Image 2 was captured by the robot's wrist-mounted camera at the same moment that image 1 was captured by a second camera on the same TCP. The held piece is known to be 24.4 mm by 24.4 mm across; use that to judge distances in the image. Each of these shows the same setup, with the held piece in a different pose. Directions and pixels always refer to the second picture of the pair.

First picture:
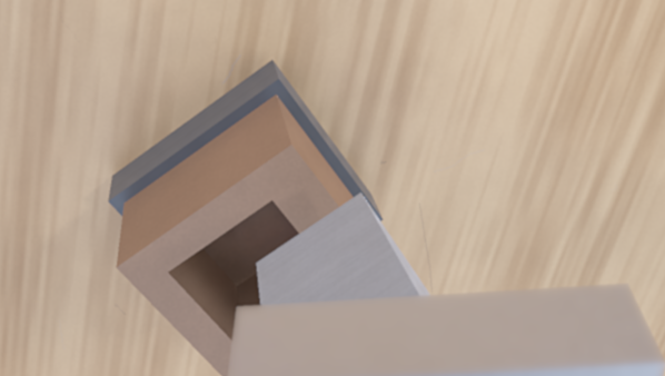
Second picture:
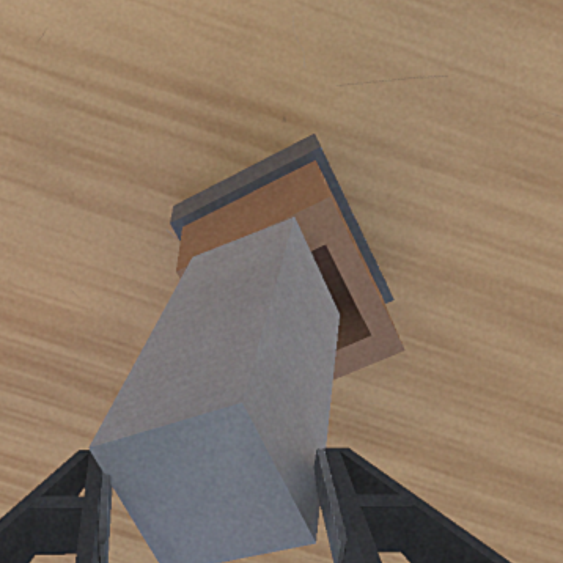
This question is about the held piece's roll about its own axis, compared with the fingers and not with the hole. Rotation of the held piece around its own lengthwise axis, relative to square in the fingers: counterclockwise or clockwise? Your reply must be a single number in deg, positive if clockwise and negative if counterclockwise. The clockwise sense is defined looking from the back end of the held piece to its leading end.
-28
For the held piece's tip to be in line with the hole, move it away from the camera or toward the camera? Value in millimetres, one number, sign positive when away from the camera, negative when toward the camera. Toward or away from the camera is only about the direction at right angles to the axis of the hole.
18.1
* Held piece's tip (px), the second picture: [265, 285]
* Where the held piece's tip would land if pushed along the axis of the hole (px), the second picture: [261, 252]

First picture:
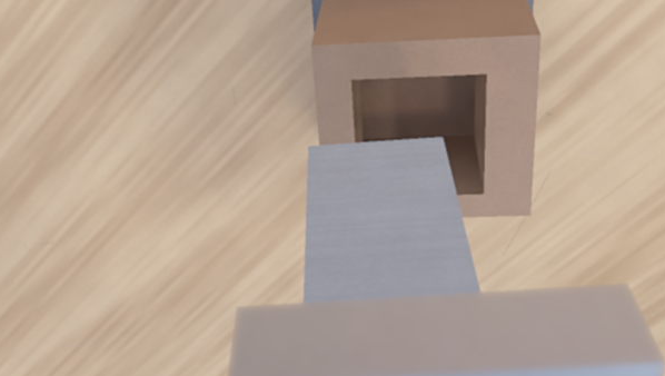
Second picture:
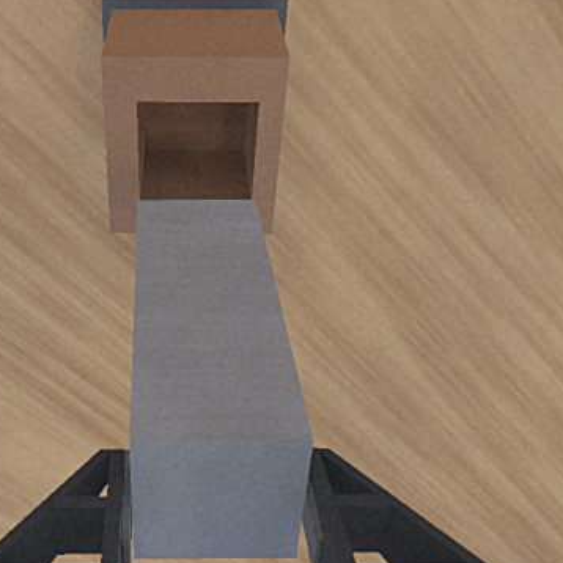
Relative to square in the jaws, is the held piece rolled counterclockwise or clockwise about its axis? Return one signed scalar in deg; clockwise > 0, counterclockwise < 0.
0
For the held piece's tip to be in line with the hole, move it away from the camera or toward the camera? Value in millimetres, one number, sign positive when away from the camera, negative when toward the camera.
-8.3
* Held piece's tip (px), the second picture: [195, 250]
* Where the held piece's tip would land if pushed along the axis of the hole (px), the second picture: [194, 187]

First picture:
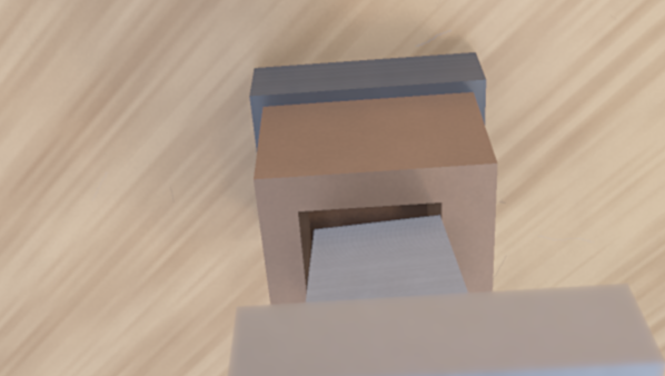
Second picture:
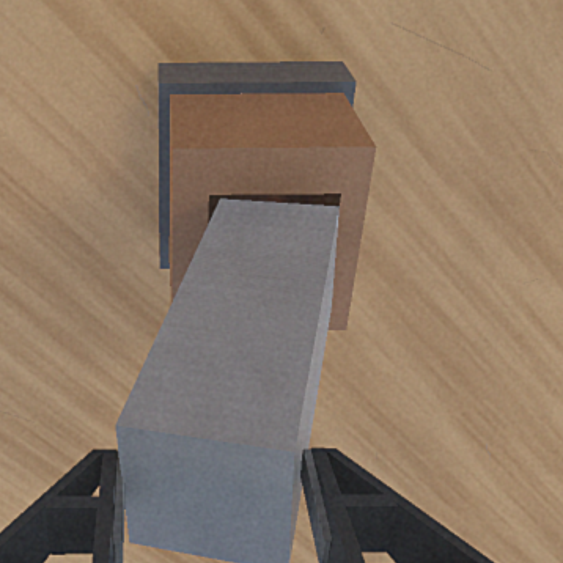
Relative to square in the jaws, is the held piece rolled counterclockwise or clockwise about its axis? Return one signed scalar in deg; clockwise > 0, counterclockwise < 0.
-3
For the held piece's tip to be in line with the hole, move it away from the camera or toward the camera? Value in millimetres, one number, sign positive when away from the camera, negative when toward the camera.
1.6
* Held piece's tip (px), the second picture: [277, 254]
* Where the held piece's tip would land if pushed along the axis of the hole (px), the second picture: [274, 243]

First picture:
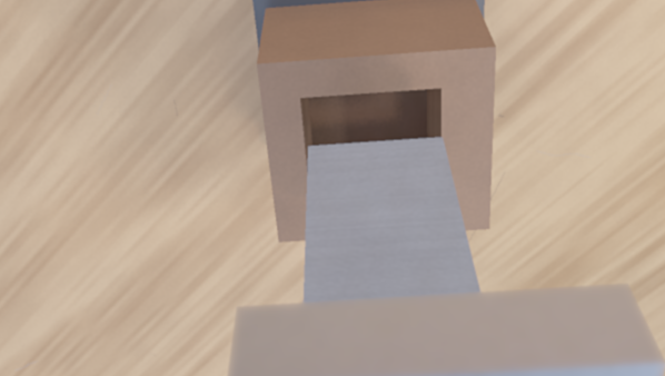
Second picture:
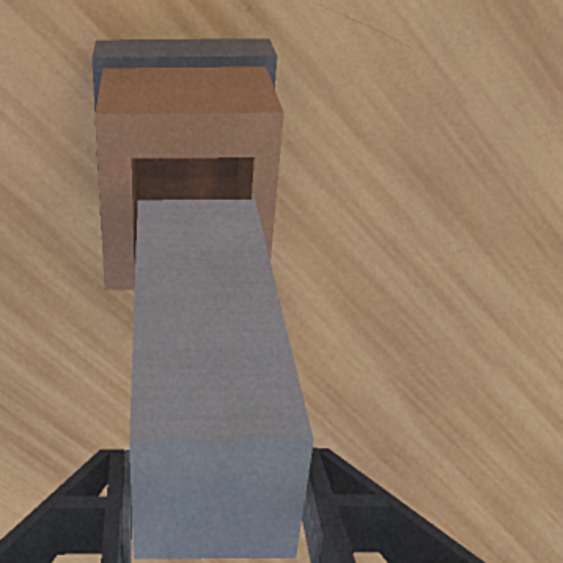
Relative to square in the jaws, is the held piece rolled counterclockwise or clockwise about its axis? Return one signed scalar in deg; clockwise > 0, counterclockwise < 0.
0
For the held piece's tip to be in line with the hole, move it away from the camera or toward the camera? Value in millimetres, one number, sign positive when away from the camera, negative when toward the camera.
0.0
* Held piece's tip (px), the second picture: [195, 250]
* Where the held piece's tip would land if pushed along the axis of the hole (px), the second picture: [191, 212]

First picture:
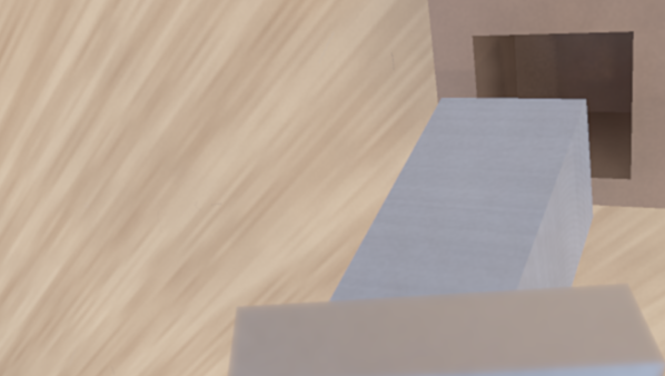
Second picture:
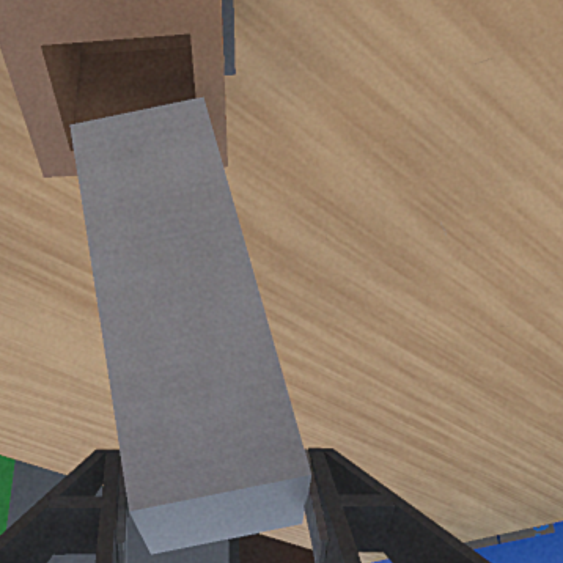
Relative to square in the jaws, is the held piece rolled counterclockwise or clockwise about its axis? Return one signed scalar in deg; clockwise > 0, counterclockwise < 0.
-6
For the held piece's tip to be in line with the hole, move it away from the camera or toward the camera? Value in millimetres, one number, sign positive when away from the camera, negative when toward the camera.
-2.7
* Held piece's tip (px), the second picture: [145, 156]
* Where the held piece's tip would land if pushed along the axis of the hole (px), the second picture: [147, 109]

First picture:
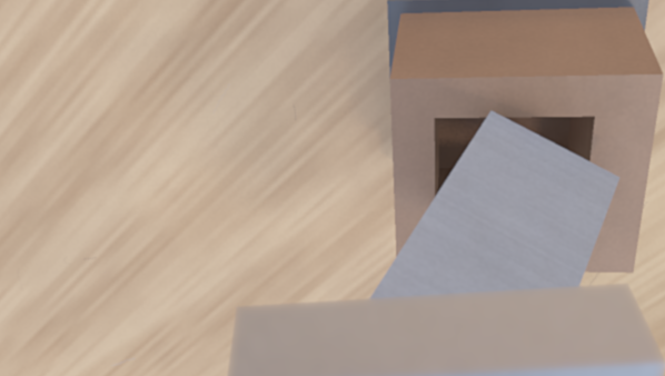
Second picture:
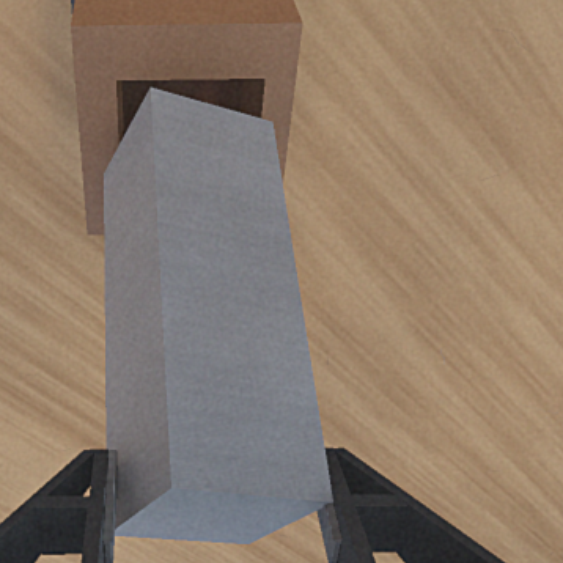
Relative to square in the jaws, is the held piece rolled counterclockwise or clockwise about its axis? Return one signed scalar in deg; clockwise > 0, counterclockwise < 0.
23
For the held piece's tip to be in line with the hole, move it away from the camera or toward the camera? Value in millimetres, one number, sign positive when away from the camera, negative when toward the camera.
2.4
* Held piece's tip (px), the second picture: [185, 148]
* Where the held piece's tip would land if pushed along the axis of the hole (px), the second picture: [184, 135]
